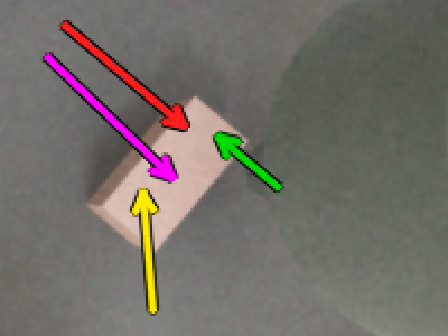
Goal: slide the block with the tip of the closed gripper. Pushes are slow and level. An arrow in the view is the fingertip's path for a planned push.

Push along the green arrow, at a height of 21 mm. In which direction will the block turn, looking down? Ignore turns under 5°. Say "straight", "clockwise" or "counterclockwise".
counterclockwise
